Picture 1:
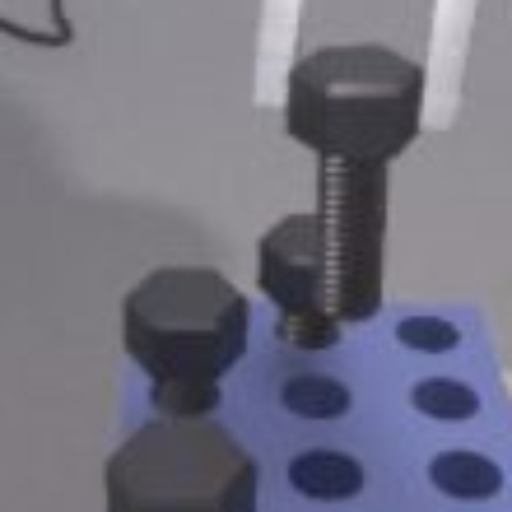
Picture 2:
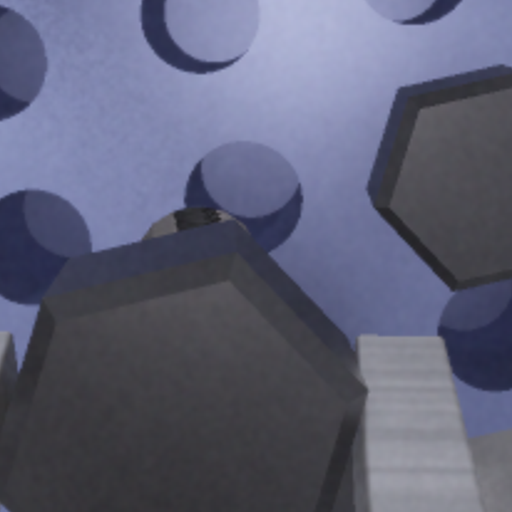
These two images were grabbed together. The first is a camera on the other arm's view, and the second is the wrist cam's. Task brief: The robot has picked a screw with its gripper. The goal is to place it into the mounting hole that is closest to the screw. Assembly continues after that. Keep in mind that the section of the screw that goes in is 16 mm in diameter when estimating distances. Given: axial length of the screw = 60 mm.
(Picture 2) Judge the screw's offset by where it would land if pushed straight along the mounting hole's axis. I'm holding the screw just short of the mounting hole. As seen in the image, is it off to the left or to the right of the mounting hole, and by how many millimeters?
To the left, 4.7 mm
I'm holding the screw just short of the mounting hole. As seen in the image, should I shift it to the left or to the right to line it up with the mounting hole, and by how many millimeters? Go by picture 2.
To the right, 4.7 mm
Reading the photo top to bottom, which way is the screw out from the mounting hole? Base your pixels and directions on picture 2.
Toward the bottom
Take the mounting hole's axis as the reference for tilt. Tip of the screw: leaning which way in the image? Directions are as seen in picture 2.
Left
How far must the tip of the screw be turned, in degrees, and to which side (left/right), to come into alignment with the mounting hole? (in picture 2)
4 degrees, right
